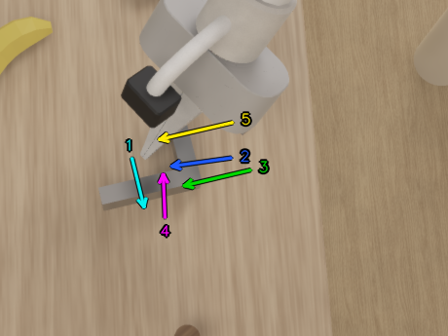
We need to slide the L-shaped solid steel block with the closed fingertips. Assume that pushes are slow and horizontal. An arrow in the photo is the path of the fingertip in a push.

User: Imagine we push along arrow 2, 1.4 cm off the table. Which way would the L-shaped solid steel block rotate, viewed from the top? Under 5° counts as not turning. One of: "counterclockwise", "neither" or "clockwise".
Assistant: neither
